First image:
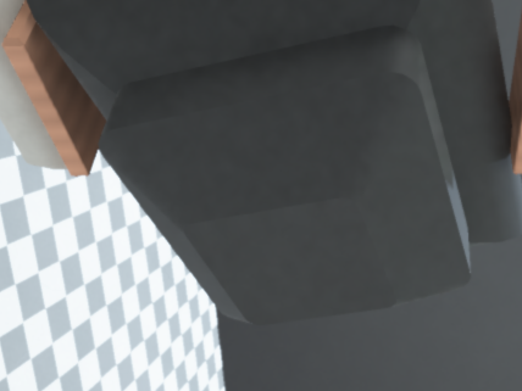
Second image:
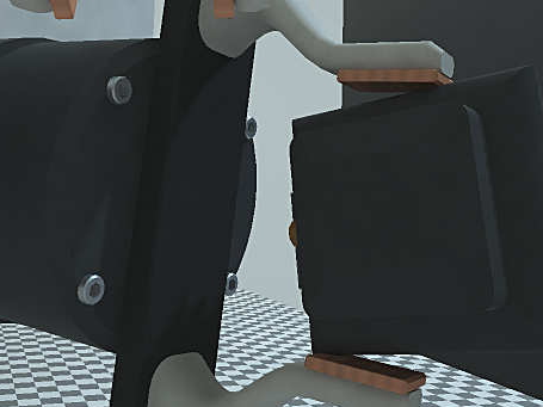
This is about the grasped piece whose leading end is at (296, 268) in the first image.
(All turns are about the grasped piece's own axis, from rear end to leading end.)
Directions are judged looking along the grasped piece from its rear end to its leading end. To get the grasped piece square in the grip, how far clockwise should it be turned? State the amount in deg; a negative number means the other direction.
-13
